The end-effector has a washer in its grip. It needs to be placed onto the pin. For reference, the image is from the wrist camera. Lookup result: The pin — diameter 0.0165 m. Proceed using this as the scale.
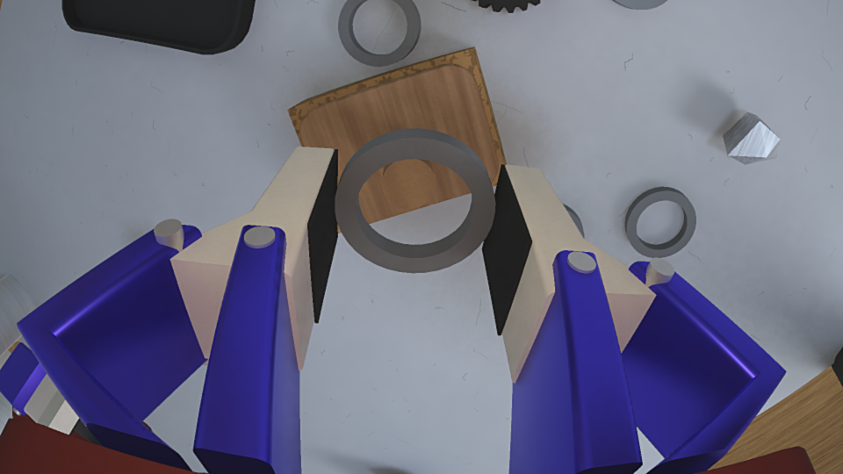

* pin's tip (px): (408, 184)
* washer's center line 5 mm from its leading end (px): (415, 211)
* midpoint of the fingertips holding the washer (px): (415, 202)
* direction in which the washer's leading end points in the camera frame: [-0.01, -0.59, 0.80]
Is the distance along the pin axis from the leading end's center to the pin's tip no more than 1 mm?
no
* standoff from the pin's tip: 32.9 mm
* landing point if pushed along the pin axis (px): (412, 161)
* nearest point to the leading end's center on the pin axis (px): (410, 228)
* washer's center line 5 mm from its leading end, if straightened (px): (415, 207)
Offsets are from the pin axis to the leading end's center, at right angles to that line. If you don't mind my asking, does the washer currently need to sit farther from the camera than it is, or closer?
farther
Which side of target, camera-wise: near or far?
Near.
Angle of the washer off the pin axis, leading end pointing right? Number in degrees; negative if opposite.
2.2
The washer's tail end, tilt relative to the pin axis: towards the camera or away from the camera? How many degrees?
away, 11.1 degrees
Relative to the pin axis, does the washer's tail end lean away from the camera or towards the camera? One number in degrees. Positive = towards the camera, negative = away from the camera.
-11.1
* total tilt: 11.3 degrees
